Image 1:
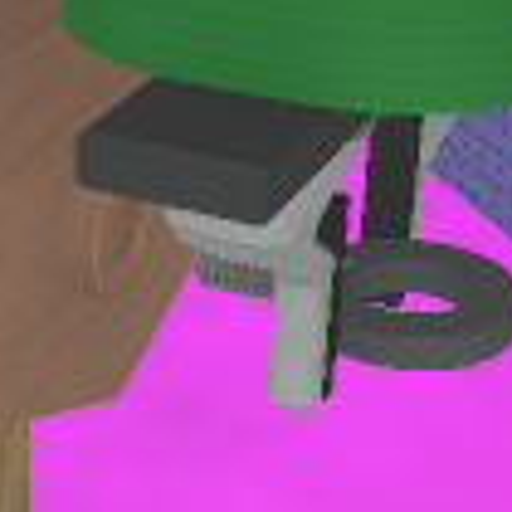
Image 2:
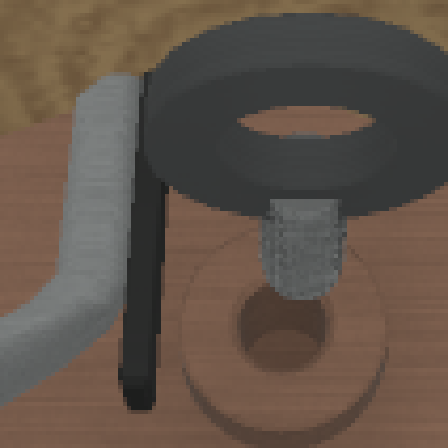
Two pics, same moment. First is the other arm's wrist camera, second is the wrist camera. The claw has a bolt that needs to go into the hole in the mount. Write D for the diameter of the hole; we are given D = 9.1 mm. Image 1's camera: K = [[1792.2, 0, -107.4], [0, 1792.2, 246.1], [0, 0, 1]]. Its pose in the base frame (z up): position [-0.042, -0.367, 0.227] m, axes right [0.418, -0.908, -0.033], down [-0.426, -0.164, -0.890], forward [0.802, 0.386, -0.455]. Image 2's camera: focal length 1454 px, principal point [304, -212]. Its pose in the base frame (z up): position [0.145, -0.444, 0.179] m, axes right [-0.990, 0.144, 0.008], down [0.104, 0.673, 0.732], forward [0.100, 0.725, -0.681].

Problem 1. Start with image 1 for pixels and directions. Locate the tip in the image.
[207, 257]

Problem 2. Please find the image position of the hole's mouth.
[131, 226]

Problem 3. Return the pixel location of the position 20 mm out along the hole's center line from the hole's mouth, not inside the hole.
[271, 259]

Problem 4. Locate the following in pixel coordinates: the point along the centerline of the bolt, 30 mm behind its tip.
[433, 308]

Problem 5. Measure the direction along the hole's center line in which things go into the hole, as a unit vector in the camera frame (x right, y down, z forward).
[-0.84, -0.22, 0.49]

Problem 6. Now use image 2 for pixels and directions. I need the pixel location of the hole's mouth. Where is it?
[282, 321]

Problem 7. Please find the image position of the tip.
[302, 261]

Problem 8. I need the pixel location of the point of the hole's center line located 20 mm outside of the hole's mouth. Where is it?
[278, 230]

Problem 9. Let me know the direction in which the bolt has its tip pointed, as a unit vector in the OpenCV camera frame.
[-0.01, 0.66, 0.75]

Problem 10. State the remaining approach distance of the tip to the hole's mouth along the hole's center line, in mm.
12.1 mm

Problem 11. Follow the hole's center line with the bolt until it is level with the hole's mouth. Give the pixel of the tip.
[303, 314]

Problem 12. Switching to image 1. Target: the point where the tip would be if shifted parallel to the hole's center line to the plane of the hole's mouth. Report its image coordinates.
[124, 237]

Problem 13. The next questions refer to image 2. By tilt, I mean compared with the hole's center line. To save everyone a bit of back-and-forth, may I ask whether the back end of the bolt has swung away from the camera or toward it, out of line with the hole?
Toward

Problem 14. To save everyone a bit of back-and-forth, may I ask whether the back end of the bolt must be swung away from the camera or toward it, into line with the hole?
Away

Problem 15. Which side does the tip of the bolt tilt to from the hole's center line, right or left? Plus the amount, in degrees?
Left, 1.2 degrees

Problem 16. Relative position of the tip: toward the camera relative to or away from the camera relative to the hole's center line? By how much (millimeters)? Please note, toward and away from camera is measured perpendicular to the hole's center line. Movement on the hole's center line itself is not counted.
Away, 0.7 mm

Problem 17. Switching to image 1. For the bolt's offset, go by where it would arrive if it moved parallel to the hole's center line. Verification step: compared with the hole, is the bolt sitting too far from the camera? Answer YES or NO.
NO

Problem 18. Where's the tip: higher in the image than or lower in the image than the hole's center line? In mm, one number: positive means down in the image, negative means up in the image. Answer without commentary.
1.6
